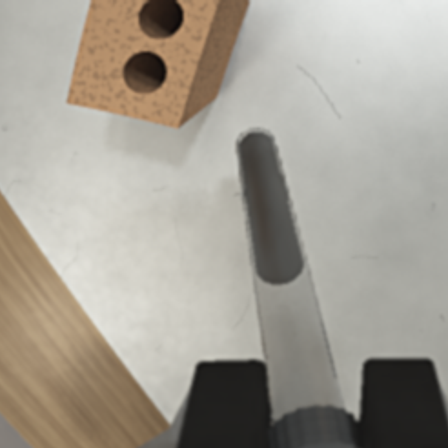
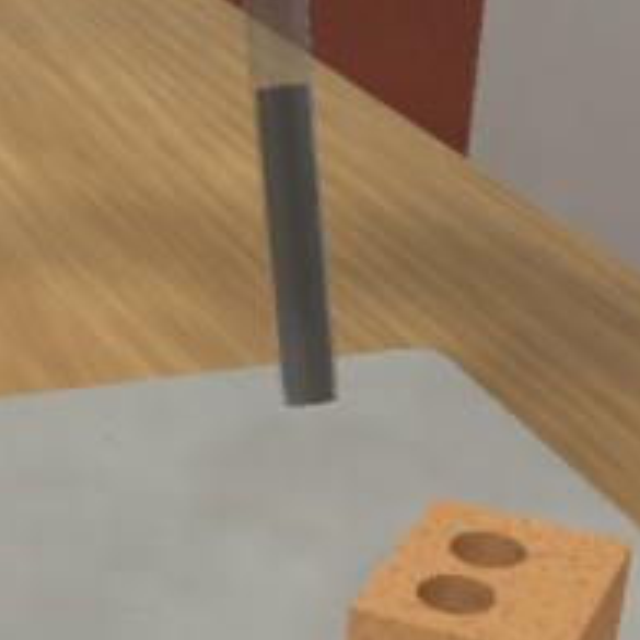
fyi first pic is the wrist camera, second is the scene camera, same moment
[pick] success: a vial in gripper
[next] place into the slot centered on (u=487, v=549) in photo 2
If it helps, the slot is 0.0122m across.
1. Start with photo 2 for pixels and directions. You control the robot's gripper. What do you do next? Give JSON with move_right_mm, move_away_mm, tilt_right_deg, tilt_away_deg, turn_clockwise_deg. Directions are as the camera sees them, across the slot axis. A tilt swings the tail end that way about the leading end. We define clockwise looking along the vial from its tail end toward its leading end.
{"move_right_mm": 30.8, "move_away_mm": -17.9, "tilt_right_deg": 10, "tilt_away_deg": -13, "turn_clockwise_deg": 0}
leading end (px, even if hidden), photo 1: [255, 144]
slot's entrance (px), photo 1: [144, 72]
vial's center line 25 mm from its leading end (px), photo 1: [265, 193]
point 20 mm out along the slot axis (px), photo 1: [121, 80]
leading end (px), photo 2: [309, 400]
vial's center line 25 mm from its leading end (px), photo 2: [296, 249]
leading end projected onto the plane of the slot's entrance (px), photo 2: [303, 481]
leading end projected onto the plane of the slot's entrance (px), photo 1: [260, 133]
